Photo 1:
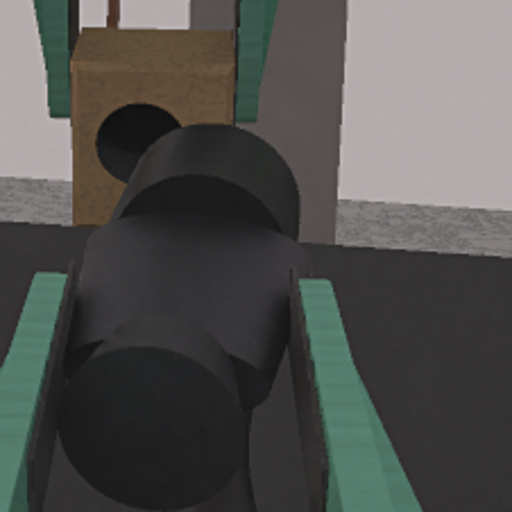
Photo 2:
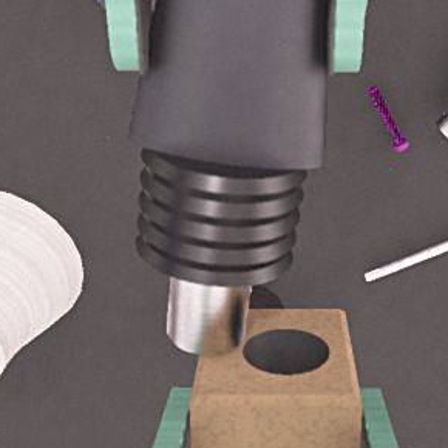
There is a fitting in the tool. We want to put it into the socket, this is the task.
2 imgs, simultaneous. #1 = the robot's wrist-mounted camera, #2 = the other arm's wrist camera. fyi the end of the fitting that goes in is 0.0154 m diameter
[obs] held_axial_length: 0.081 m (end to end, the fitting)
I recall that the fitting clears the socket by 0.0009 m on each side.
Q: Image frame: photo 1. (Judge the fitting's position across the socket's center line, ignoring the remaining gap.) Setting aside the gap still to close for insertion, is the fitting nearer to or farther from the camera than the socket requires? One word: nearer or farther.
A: farther
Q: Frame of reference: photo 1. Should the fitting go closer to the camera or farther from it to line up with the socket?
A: Closer
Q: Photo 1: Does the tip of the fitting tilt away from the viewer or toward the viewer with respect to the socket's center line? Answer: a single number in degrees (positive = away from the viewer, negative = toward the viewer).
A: 3.8
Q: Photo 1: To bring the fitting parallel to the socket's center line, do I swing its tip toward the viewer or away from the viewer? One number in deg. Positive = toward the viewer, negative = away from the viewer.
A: 3.8
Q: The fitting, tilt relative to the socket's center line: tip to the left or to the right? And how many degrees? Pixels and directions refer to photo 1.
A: 7.7 degrees right
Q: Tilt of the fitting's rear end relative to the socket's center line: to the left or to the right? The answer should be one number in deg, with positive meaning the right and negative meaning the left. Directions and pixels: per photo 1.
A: -7.7
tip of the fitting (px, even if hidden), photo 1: (225, 161)
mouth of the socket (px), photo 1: (141, 145)
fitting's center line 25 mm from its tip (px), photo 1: (209, 218)
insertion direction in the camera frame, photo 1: [0.01, -0.33, 0.94]
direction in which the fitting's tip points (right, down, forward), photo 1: [0.14, -0.26, 0.96]
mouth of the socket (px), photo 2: (286, 350)
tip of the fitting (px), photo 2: (205, 333)
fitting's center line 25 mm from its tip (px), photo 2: (218, 219)
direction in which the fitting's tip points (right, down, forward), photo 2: [-0.14, 0.90, 0.41]
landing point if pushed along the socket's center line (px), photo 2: (205, 345)
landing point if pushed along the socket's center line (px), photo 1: (225, 154)
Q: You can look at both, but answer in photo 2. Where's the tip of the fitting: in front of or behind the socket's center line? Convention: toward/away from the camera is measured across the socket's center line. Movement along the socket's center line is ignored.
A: behind
